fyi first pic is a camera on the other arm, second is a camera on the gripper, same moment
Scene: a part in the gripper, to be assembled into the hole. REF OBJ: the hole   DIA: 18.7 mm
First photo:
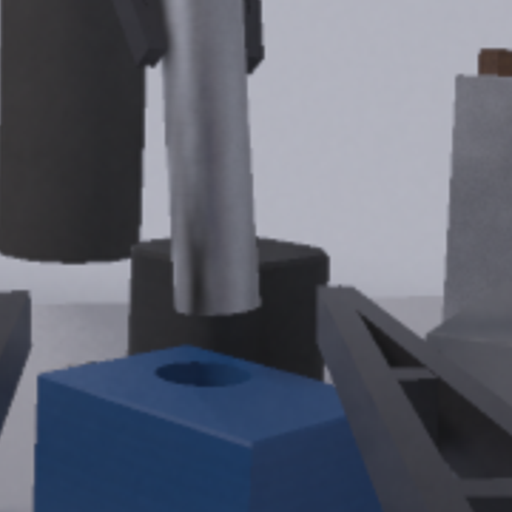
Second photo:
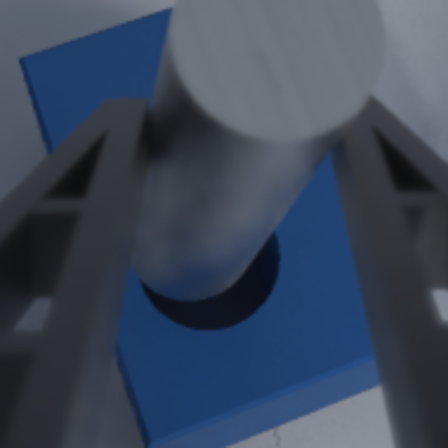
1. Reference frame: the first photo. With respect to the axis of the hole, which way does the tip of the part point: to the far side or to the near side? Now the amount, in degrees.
0°
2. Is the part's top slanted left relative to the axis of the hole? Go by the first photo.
Yes
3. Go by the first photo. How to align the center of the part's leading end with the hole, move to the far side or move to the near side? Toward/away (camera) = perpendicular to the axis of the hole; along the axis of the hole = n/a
Near side
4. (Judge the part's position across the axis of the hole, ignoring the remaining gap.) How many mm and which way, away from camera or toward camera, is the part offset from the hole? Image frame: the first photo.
1 mm away from the camera.
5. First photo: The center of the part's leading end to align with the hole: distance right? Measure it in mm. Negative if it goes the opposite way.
-2
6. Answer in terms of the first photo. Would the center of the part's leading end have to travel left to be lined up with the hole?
Yes
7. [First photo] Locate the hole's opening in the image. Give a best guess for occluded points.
(203, 373)
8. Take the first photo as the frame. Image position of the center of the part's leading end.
(217, 306)
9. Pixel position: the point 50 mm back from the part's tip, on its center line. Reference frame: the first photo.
(202, 45)
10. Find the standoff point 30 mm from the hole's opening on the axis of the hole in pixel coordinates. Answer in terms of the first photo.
(209, 218)
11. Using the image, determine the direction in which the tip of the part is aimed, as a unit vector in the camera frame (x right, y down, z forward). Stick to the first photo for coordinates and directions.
[0.06, 1.00, 0.06]
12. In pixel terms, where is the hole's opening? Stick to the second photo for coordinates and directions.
(208, 257)
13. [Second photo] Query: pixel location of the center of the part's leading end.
(189, 232)
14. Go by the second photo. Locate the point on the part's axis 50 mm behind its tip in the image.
(239, 120)
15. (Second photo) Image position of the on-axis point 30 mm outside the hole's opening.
(211, 194)
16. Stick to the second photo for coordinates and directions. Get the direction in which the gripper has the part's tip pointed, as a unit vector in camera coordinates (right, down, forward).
[-0.14, 0.40, 0.91]
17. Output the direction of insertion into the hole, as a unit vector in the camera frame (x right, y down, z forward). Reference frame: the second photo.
[-0.05, 0.44, 0.90]
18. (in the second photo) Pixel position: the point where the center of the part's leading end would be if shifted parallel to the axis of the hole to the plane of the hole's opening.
(189, 257)
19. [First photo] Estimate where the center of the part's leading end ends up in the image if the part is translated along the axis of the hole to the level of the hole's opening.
(214, 372)
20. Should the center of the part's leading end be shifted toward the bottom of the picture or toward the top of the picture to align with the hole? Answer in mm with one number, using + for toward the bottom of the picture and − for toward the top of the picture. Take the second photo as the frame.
0
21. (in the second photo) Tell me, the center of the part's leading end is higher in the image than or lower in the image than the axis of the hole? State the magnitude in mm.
0 mm
